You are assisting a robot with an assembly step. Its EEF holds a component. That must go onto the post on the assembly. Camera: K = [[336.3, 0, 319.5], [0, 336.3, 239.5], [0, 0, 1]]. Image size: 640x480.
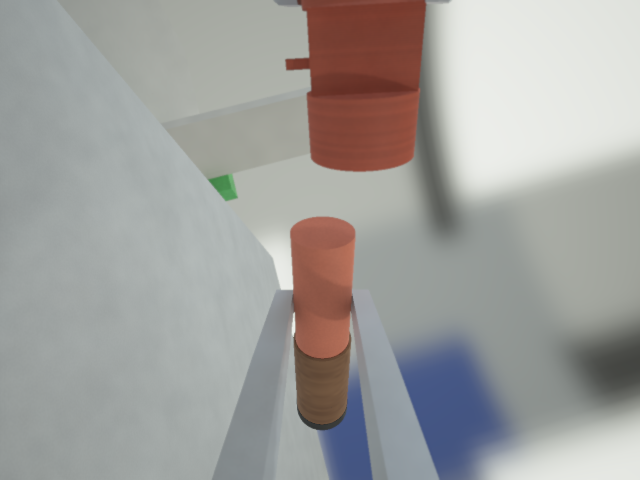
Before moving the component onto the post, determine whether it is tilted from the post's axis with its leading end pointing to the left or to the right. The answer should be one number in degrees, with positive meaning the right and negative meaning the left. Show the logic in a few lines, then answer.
Leading end at (361, 154)
30 mm back along its center line: (362, 50)
If it were straight, that would be at (368, 50)
The difference has a component of 5.5 px to the left
At about 3.56 px/mm, that's 5.5 / 3.56 = 1.5 mm
Its back end leans asin(1.5 / 30) = 3° that way, so its leading end points to the right
Final answer: 3
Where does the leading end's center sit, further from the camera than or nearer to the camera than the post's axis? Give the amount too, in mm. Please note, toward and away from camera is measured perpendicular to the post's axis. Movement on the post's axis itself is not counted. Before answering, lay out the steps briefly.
Leading end at (361, 154), post at (322, 231)
Gap along the axis ≈ 27.9 mm
Pushed straight on, it lands at (356, 228)
Its miss has a component of 4.1 px further from the camera
Scale that way ≈ 1.35 px/mm
Offset = 4.1 / 1.35 = 3.0 mm
Final answer: further, 3.0 mm
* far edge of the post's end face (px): (324, 216)
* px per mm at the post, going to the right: 2.7
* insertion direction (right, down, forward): [0.00, 0.85, 0.52]
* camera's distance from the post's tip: 12.3 cm
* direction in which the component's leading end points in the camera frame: [0.05, 0.86, 0.51]
